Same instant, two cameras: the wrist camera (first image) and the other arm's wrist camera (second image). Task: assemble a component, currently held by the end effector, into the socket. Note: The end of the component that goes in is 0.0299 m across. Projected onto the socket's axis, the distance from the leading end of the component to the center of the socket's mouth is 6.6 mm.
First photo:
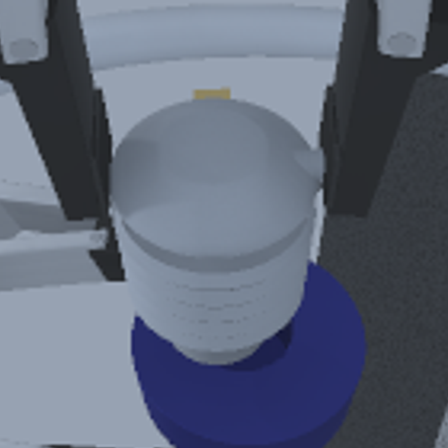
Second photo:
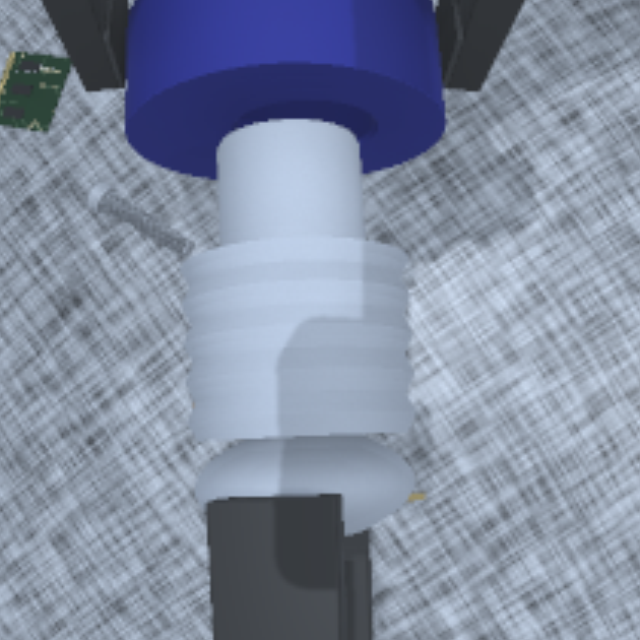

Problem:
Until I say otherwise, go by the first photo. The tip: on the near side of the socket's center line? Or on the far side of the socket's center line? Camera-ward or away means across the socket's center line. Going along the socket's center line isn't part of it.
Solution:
Near side

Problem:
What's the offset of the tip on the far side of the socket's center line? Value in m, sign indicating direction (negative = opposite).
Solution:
-0.0026

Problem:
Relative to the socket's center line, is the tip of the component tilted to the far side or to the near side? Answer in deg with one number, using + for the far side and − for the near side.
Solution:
-0.8

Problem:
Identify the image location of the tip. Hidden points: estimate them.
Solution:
x=217, y=323

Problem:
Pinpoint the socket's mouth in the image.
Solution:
x=243, y=325

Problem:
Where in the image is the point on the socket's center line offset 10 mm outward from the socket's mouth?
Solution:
x=243, y=310

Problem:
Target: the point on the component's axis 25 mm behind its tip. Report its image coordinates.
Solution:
x=216, y=280

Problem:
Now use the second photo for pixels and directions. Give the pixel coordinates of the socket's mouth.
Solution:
x=304, y=129

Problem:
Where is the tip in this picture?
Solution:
x=287, y=144

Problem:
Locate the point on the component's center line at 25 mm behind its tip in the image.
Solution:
x=293, y=255

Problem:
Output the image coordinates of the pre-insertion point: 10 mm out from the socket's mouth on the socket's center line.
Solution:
x=306, y=169

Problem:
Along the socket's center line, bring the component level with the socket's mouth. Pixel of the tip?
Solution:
x=286, y=117

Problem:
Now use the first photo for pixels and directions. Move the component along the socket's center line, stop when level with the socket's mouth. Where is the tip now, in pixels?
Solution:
x=217, y=332

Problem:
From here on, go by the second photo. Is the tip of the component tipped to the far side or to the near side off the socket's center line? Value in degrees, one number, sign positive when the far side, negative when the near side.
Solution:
-0.7
